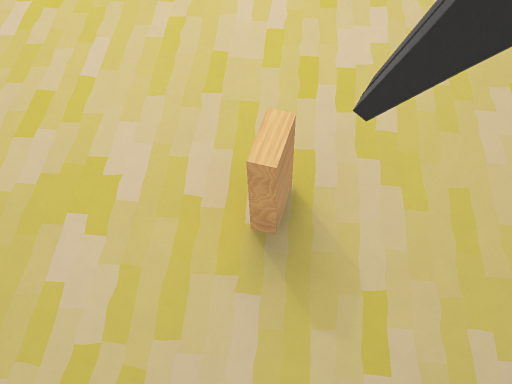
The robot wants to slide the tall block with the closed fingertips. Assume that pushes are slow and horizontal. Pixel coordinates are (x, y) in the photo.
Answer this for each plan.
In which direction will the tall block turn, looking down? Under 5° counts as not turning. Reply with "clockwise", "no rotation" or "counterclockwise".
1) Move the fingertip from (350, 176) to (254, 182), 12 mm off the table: counterclockwise
